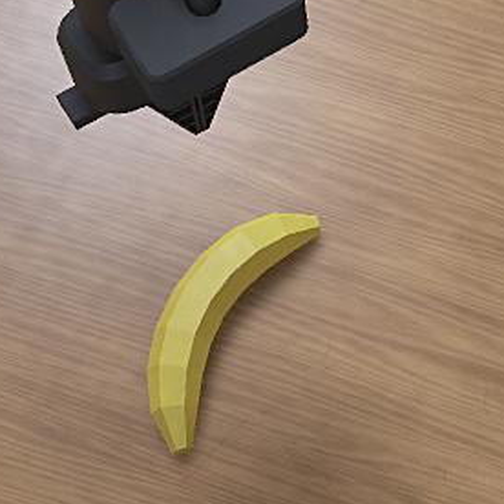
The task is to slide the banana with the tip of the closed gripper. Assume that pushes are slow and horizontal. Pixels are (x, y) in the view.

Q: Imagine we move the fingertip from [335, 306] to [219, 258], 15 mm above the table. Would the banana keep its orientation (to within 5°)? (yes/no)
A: no

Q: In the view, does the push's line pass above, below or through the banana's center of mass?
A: Above it

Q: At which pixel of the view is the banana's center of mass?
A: [211, 309]
